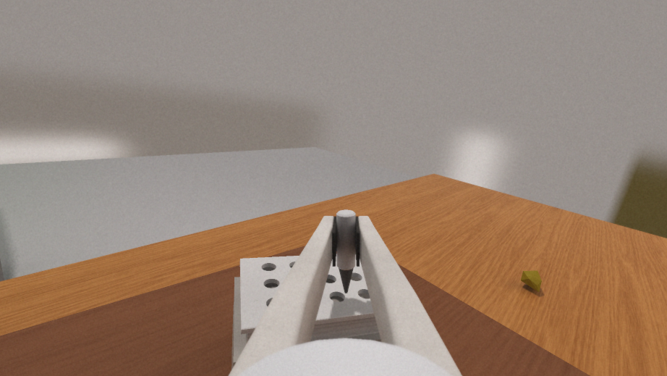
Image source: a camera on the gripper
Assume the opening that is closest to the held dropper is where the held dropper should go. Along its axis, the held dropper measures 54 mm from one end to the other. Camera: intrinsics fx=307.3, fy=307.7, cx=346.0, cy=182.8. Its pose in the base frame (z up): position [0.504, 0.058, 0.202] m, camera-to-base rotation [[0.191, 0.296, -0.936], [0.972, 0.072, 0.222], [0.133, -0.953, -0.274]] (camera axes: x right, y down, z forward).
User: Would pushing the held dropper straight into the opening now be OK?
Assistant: Not yet. Swing the held dropper's rear end 8 deg right and 3 deg towards the camera, pivoting on its bottom. Shift the held dropper 5.2 mm left and 2.3 mm away from the camera. Then slide it straight in.

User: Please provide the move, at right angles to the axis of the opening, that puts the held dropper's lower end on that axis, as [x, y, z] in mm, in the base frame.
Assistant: [-3.6, -4.4, 0.0]

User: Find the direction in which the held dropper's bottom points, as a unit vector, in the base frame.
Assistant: [0.09, 0.12, -0.99]

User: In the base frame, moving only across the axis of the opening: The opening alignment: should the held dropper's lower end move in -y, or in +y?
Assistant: -y

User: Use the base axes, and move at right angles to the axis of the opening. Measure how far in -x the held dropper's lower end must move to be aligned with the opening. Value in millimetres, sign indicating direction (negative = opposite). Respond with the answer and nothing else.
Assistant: 3.6

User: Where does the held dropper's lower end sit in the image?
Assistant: (346, 292)

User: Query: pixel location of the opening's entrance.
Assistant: (337, 296)

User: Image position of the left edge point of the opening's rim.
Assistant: (329, 295)

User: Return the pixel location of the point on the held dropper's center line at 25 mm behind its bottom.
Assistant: (346, 256)

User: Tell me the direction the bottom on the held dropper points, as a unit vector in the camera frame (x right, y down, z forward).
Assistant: [0.00, 0.98, 0.22]

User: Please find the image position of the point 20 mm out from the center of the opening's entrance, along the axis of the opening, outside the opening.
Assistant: (341, 269)

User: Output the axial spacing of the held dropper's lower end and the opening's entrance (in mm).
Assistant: 5.8

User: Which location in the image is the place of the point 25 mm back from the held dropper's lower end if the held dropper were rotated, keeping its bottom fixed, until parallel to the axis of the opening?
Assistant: (351, 257)

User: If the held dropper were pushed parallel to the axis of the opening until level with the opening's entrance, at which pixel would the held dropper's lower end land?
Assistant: (344, 300)
